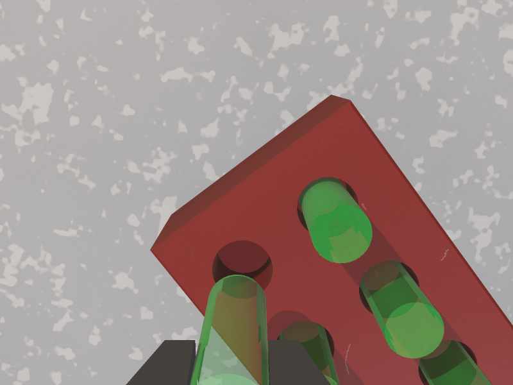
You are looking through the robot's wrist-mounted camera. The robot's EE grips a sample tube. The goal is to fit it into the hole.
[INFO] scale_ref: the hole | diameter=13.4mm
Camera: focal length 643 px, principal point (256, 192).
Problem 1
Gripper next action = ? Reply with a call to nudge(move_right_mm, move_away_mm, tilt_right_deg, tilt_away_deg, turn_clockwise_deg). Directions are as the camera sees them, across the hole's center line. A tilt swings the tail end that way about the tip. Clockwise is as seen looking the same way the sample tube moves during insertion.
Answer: nudge(0.6, -0.5, 0, 0, 0)
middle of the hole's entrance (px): (242, 269)
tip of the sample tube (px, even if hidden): (237, 300)
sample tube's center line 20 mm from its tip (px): (233, 343)
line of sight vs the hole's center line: 17°
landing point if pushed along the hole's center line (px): (239, 271)
